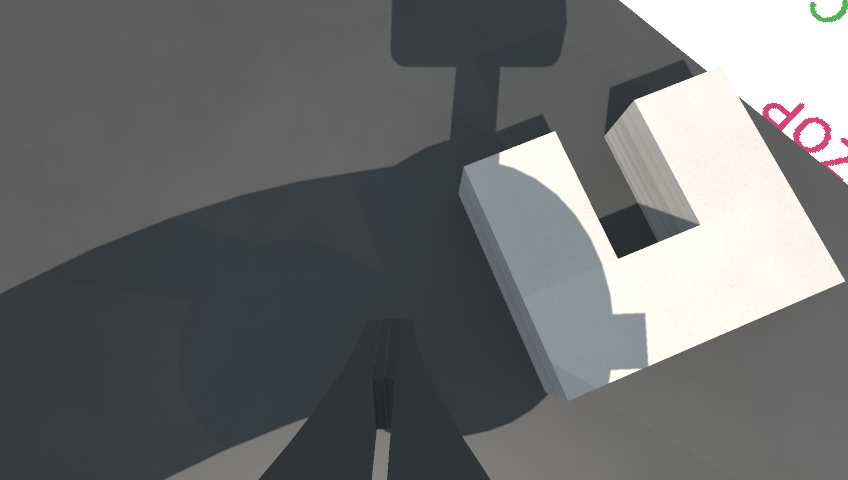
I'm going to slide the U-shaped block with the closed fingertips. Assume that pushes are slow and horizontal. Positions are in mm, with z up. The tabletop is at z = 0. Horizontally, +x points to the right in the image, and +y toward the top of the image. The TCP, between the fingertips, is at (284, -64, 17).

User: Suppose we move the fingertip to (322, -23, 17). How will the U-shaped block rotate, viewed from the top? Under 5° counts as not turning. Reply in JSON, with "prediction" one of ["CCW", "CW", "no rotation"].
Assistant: {"prediction": "CW"}
